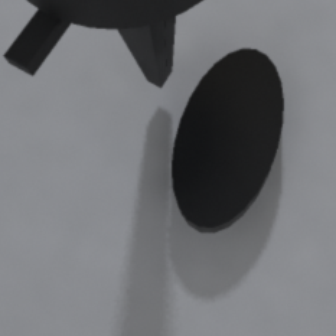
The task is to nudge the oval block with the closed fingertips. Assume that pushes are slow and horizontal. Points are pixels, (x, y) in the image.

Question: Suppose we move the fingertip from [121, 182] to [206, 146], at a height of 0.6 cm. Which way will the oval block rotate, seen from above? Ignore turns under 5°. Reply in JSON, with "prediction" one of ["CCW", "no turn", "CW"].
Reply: {"prediction": "no turn"}
